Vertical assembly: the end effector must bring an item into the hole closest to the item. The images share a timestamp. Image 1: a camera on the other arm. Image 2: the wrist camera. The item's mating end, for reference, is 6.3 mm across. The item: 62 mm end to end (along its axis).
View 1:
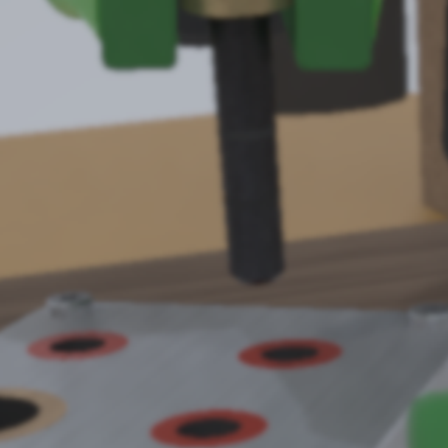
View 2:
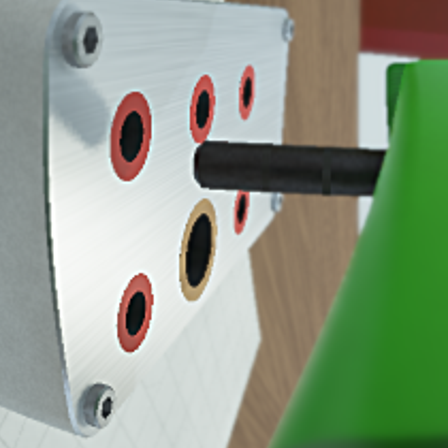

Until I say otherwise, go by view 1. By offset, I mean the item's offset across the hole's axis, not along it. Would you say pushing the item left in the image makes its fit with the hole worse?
Yes
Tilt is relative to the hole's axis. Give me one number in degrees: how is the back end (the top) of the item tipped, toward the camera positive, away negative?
+8°
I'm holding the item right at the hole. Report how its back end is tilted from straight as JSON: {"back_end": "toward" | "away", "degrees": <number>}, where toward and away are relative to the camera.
{"back_end": "toward", "degrees": 8}
